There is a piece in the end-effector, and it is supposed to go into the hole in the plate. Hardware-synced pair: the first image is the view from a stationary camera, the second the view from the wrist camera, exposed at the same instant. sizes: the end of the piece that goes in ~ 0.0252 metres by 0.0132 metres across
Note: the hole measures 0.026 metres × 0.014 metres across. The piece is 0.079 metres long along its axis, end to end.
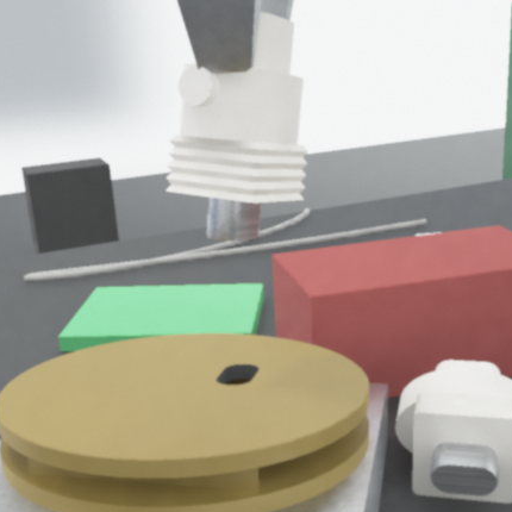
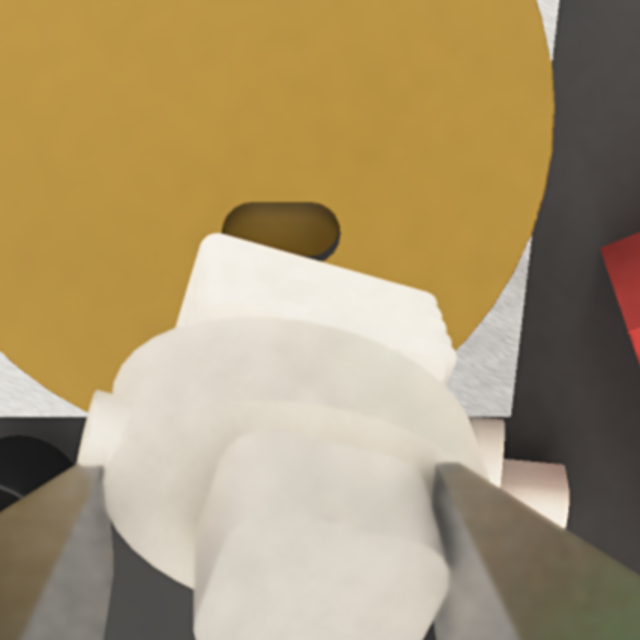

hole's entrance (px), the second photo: (281, 233)
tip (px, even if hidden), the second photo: (283, 322)
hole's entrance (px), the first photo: (237, 374)
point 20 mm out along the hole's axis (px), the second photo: (281, 263)
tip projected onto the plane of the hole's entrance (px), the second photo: (281, 233)
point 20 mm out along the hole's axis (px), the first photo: (236, 324)

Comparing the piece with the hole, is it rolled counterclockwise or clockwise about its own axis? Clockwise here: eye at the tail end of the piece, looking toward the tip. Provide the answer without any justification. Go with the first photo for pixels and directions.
clockwise

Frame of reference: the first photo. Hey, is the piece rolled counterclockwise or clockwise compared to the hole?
clockwise
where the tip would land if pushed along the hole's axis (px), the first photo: (237, 374)

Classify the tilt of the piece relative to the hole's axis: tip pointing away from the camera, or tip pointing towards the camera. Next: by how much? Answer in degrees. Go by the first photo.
towards, 1.3°
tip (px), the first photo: (233, 237)
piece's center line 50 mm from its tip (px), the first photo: (244, 100)

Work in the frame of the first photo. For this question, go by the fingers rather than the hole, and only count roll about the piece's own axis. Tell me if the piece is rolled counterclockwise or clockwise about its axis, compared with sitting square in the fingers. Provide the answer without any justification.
clockwise

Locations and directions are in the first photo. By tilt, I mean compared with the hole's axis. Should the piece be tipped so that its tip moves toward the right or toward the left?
Its tip should move toward the right.
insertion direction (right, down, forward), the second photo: [0.00, -0.52, 0.85]
